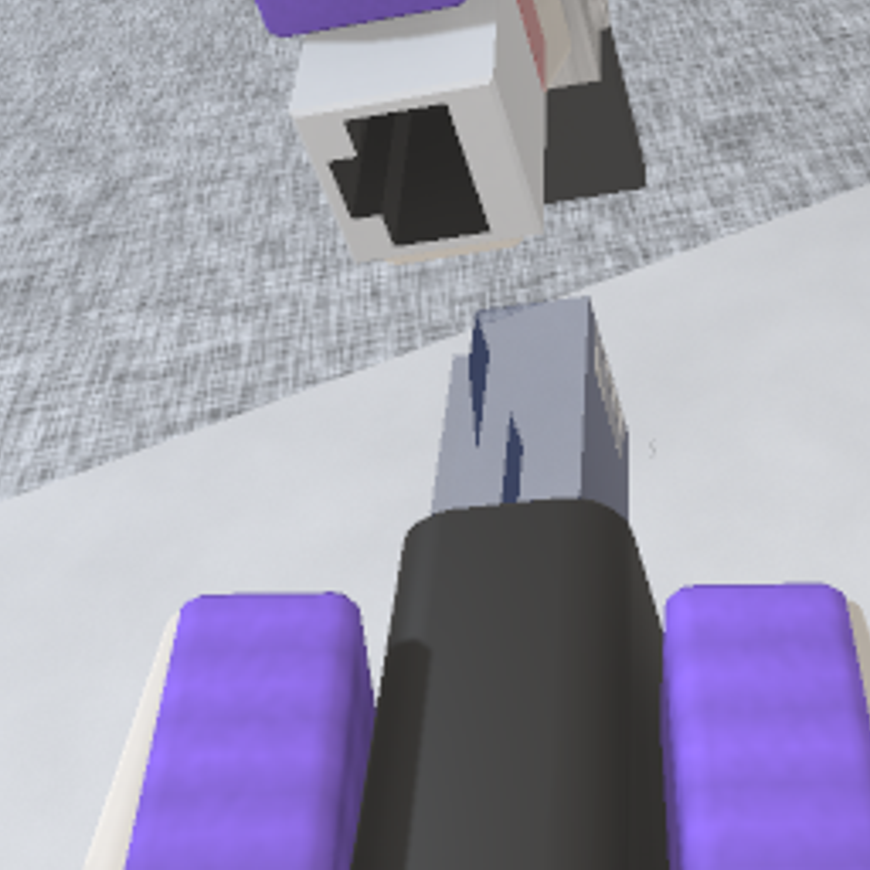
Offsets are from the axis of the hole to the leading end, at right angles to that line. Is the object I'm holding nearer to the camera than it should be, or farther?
It's nearer than it should be.
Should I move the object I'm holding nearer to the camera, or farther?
I should move it farther.
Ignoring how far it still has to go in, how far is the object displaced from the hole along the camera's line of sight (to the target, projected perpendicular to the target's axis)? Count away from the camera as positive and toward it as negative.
-2.6 mm
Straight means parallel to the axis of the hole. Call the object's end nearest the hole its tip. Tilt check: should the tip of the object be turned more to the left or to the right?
left
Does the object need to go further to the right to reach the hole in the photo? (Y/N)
N
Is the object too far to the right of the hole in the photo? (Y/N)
Y
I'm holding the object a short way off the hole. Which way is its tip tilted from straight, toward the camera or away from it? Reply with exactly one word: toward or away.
away
